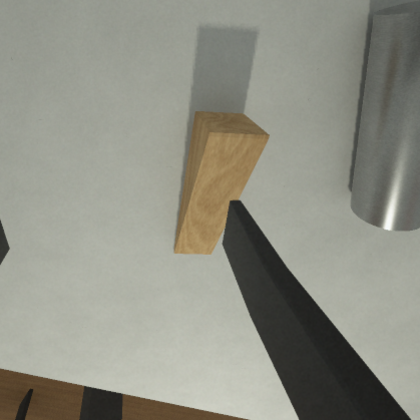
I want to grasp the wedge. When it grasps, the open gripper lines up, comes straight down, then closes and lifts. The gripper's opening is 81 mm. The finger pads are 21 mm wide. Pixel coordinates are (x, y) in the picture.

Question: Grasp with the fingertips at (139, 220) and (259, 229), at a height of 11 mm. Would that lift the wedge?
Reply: Yes.
